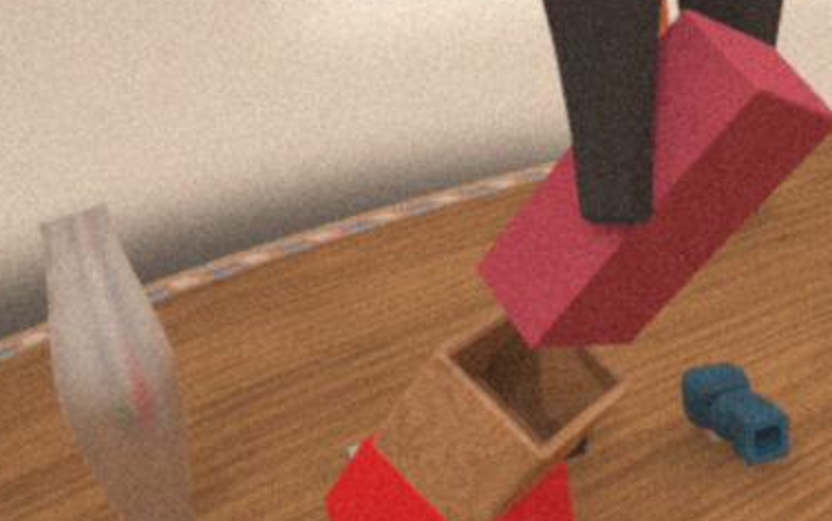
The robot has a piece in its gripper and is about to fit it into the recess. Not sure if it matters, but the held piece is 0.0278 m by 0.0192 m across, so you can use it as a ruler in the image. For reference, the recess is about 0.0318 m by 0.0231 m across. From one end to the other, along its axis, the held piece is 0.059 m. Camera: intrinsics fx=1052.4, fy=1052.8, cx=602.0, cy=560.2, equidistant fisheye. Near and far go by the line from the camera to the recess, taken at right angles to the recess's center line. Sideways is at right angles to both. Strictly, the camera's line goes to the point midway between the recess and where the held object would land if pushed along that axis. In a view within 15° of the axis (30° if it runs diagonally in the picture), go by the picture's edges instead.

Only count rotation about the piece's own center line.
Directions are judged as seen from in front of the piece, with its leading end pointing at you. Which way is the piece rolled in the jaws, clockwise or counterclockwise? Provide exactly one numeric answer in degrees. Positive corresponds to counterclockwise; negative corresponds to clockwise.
7.5

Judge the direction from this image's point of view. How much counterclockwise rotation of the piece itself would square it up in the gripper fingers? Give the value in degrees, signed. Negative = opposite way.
7.5

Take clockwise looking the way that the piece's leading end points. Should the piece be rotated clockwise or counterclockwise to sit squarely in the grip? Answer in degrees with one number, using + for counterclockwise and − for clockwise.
7.5
